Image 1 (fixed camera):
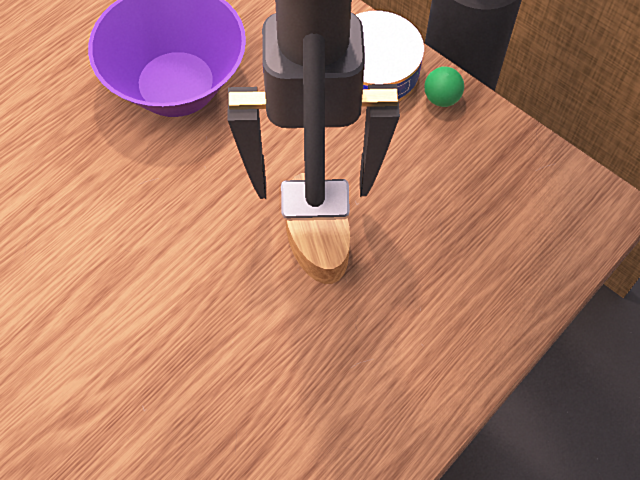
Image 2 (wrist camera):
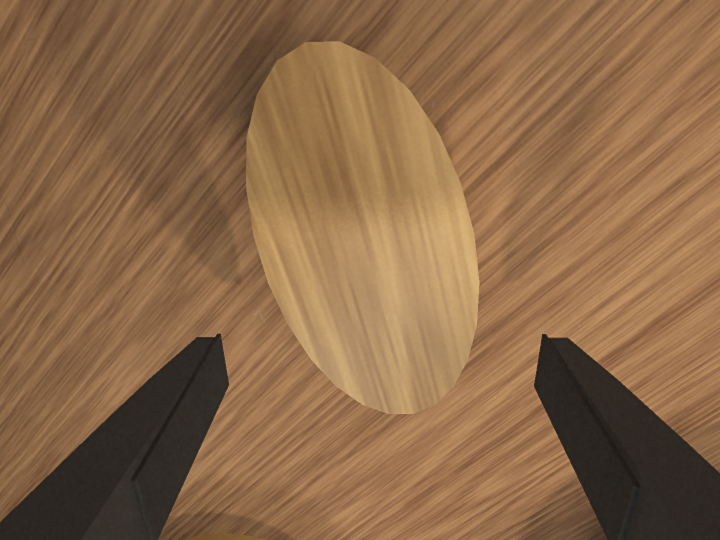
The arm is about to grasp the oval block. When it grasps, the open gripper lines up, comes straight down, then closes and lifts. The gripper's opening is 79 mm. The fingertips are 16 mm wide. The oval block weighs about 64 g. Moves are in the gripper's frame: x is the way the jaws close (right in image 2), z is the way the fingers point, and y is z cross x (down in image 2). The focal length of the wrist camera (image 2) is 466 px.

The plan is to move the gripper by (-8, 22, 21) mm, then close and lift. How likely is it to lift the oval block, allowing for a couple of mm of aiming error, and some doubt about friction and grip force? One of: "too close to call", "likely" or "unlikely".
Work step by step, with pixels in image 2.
Open fingertips: (230, 377) and (481, 379)
Their height above the table: 10 mm
Way in: clear.
The fingers overlap it by 19 mm from their tips.
They only catch its edge, so the first finger pushes it aside.
Answer: unlikely

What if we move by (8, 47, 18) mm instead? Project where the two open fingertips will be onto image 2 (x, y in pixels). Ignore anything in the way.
(283, 445) and (524, 448)

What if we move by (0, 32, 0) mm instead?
(240, 452) and (522, 455)
